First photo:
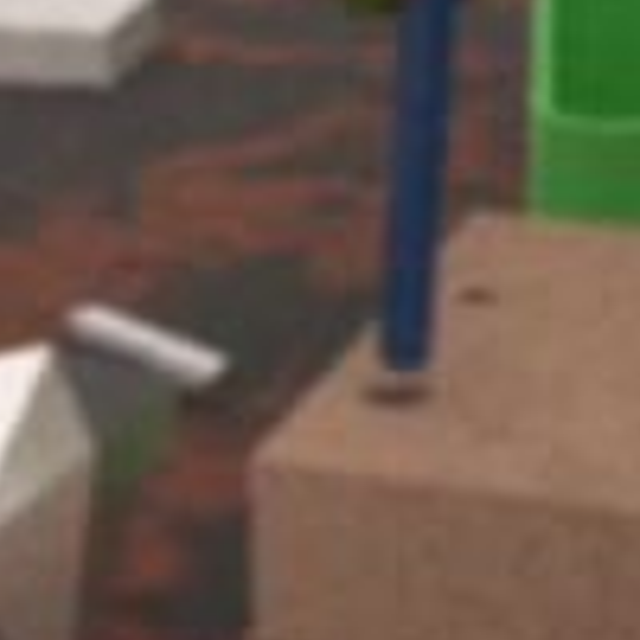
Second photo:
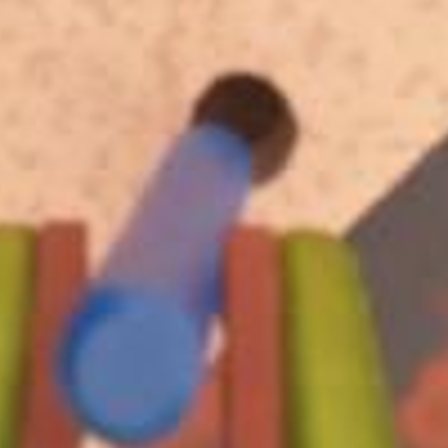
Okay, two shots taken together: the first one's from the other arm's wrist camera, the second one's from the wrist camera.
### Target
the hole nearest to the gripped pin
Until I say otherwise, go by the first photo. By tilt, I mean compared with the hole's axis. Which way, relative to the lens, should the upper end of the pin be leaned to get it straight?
Toward the lens

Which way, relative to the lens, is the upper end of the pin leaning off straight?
Away from the lens

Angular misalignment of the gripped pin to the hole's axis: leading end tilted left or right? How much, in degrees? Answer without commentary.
3° left

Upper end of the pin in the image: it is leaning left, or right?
right

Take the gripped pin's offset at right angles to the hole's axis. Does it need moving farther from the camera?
No.

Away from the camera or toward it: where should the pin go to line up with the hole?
Toward it

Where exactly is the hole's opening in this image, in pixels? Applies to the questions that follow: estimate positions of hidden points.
(395, 394)

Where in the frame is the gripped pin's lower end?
(403, 366)

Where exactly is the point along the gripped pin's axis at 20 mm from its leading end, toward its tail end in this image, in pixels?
(415, 185)

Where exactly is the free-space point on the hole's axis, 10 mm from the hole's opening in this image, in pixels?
(396, 306)

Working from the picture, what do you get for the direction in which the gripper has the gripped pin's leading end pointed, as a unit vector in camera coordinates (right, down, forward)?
[-0.02, 0.86, 0.51]

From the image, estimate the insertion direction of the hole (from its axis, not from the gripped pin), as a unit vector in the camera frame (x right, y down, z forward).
[0.04, 0.84, 0.54]

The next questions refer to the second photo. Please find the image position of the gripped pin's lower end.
(207, 172)

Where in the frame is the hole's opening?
(242, 130)

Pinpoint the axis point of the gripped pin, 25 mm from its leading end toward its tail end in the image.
(181, 237)

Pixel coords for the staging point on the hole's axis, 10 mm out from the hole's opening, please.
(246, 149)

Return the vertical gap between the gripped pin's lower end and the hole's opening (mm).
1.9

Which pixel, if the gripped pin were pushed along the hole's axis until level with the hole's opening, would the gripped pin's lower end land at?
(206, 168)

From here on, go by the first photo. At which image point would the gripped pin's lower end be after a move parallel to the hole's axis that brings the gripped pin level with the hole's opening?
(403, 382)

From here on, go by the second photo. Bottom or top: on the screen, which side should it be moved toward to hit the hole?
top

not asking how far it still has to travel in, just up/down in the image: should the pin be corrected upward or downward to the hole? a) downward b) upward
b
